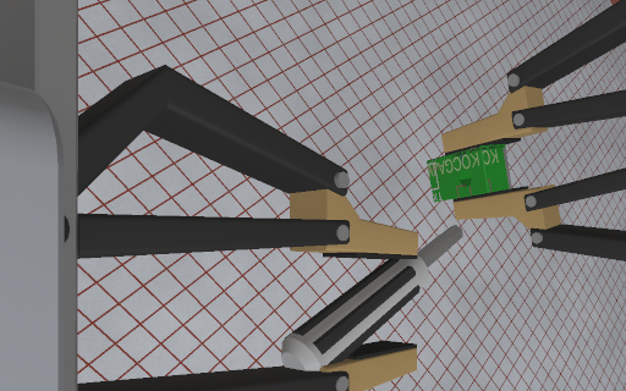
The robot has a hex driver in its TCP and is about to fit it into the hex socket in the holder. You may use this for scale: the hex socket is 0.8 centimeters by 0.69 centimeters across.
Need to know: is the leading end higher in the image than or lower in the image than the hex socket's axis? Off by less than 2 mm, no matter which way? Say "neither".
lower
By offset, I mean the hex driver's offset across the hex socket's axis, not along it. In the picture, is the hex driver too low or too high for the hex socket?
It's too low in the picture.
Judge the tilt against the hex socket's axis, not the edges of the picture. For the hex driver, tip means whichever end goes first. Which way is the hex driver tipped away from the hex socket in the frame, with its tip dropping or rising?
rising
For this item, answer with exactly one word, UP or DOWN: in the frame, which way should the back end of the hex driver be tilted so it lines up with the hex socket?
UP
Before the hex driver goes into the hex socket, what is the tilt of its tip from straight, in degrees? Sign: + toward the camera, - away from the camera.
-9.6°
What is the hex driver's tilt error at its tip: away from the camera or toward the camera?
The tip is off by 9.6° away from the camera.
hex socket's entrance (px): [465, 178]
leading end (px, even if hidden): [456, 231]
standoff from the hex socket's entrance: 11.7 mm
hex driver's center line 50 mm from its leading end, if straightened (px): [359, 255]
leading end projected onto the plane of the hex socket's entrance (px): [475, 227]
